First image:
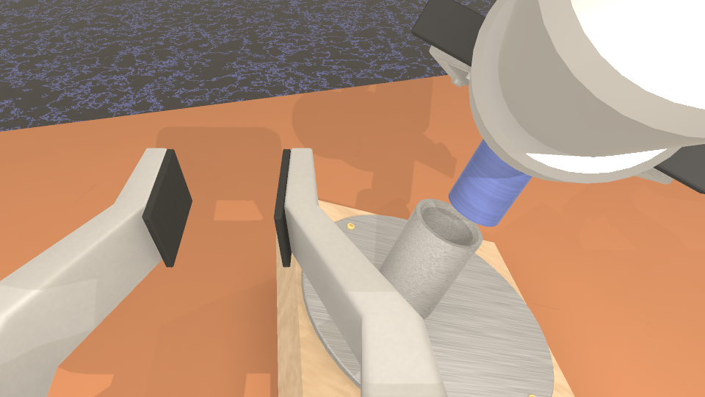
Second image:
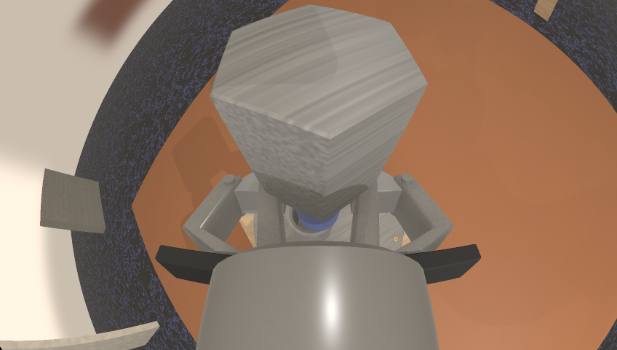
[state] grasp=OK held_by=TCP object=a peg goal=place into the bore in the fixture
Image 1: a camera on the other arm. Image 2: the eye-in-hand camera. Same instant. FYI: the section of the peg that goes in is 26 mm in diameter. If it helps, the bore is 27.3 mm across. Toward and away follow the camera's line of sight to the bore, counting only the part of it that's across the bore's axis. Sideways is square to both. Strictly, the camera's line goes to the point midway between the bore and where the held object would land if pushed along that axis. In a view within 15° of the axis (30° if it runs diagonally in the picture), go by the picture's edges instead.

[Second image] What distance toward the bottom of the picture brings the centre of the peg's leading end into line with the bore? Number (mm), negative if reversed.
-4

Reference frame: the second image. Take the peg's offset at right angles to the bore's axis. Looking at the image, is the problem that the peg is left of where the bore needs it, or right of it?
It's right of it.

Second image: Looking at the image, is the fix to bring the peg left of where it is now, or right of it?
The fix is to bring it left.

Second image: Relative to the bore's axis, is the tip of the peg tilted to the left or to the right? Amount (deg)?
0.0°
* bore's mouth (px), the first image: [449, 222]
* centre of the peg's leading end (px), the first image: [473, 207]
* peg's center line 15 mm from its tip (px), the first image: [491, 181]
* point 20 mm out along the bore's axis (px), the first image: [470, 190]
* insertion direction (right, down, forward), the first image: [-0.38, 0.76, 0.53]
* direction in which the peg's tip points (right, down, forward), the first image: [-0.38, 0.76, 0.53]
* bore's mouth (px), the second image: [310, 211]
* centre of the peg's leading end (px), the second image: [318, 211]
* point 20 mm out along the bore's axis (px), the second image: [309, 203]
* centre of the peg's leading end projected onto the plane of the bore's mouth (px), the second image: [318, 217]
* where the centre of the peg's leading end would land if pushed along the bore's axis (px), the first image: [457, 232]
